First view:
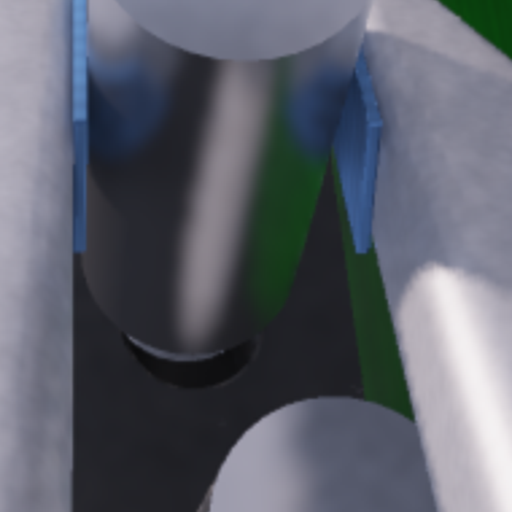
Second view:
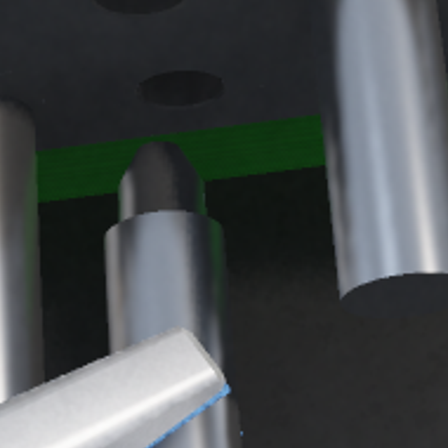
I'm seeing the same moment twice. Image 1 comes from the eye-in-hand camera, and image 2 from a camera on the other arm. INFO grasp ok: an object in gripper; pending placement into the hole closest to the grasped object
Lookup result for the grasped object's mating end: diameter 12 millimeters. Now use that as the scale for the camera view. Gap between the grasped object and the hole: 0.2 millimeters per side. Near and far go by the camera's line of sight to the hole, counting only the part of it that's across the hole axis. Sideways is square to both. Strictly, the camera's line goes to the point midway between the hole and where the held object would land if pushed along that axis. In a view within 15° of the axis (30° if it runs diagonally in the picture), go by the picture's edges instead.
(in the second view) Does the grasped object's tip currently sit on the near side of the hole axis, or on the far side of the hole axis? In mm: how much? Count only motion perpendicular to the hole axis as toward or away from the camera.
near side, 2 mm
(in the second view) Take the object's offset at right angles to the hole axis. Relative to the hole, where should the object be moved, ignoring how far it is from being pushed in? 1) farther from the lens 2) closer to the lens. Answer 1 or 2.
1
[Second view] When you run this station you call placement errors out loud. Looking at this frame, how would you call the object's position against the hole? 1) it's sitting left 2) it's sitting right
1
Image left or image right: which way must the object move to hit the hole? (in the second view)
Image right
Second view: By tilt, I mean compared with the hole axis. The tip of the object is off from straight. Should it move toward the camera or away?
toward
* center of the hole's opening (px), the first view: (192, 318)
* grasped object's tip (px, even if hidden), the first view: (179, 314)
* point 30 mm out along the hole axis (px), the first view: (248, 177)
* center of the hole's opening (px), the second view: (180, 90)
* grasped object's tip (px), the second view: (158, 151)
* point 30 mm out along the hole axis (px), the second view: (195, 284)
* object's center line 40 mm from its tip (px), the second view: (176, 418)
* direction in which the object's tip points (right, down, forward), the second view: [-0.13, -0.88, 0.46]
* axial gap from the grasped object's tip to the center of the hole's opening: 10 mm
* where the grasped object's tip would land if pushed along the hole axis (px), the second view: (154, 85)
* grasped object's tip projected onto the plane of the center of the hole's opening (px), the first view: (163, 356)
